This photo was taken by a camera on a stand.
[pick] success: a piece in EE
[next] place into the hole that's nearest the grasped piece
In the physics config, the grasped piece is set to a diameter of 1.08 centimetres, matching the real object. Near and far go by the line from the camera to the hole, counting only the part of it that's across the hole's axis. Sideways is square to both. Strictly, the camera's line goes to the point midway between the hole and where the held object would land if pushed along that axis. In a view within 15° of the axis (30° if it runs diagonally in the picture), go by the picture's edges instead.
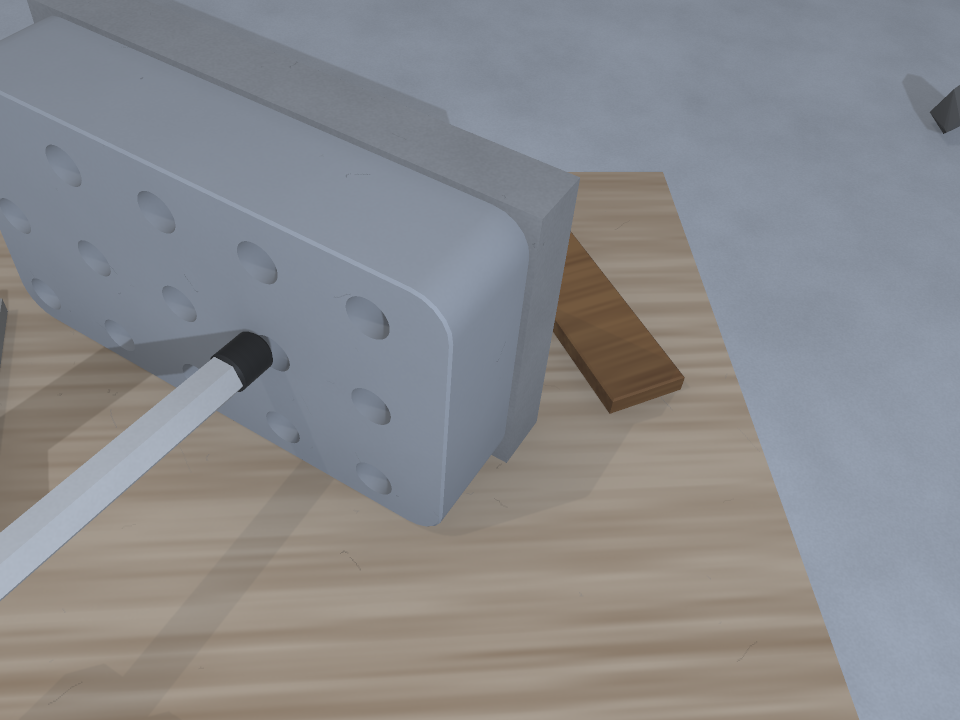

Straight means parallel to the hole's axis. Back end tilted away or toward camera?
toward
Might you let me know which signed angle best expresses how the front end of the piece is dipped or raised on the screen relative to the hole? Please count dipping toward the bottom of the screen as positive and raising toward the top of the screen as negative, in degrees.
+2°
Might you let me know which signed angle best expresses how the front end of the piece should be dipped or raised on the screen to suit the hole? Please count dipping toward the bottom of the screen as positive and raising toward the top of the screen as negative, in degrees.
-2°
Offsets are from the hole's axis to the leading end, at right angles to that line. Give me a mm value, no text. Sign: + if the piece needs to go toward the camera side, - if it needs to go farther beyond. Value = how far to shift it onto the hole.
1.9
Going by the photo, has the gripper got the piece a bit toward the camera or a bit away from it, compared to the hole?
A bit away from the camera, 1.9 mm.
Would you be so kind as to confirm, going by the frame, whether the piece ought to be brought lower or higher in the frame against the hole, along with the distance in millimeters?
Lower, 3.2 mm
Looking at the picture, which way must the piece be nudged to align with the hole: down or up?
Down
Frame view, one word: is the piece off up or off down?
up
